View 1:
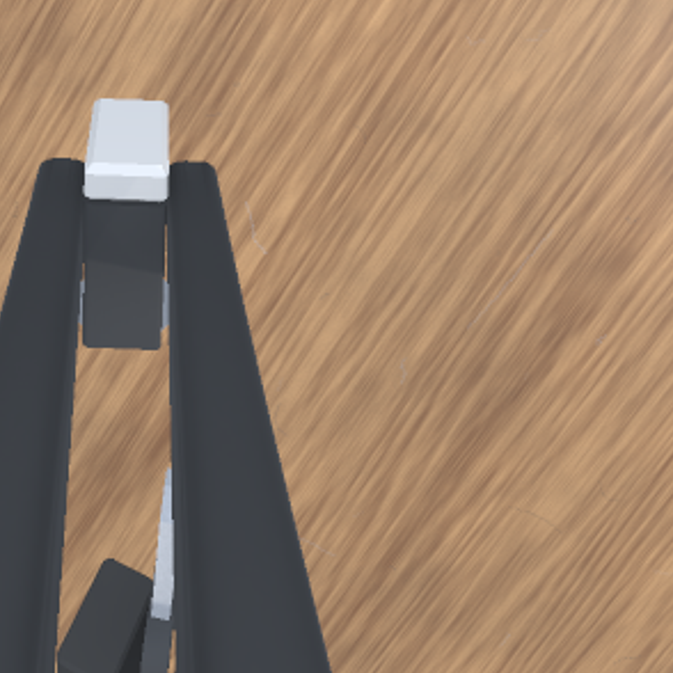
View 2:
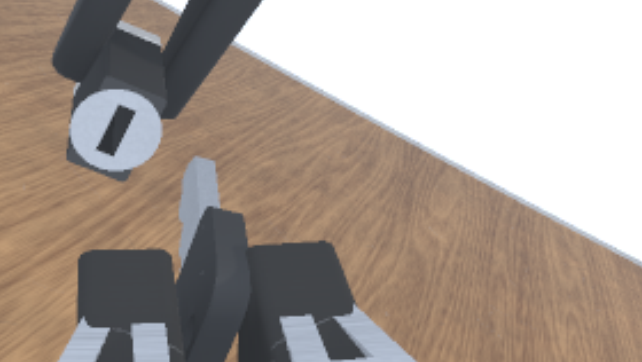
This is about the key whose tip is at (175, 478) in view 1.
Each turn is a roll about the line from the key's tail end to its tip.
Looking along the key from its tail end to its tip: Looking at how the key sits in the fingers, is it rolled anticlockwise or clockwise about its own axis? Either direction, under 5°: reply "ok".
clockwise
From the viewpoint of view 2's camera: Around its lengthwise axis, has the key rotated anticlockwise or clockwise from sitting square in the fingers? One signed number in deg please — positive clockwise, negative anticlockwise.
16
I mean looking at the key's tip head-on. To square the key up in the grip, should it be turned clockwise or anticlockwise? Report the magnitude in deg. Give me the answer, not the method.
clockwise, 16°
